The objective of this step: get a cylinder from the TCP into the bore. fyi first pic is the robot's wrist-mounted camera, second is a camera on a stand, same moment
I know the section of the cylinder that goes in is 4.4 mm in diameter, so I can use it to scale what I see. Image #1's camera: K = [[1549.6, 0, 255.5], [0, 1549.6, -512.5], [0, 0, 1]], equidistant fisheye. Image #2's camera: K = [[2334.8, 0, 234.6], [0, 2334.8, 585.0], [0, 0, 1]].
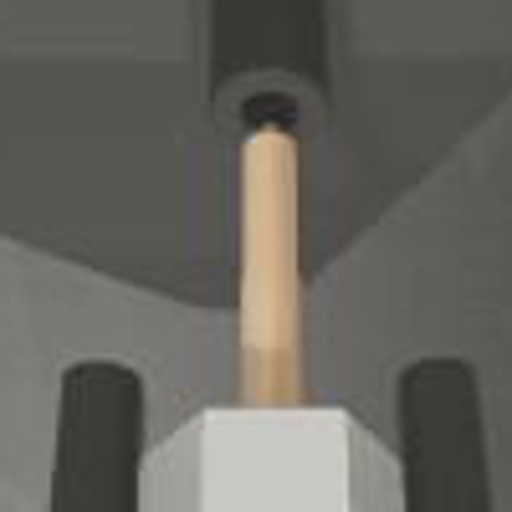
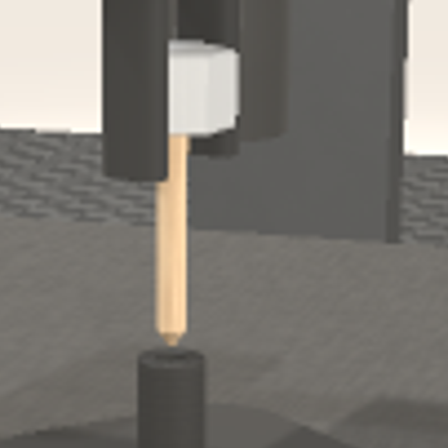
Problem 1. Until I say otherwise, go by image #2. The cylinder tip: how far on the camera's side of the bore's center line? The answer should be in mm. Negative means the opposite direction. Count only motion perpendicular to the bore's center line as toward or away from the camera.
0.0

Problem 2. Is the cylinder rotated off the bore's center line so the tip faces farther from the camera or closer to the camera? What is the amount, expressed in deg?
0°
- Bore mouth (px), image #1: [269, 113]
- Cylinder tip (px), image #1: [269, 126]
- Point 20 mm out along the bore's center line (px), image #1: [271, 296]
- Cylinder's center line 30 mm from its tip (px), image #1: [270, 419]
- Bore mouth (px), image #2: [171, 355]
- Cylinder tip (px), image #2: [171, 346]
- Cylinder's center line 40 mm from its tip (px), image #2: [173, 83]
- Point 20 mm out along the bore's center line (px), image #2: [171, 227]
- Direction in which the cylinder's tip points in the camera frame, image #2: [-0.02, 0.94, 0.35]
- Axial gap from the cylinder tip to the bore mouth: 1.6 mm
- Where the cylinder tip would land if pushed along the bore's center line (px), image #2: [171, 355]
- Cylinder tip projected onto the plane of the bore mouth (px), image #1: [269, 113]
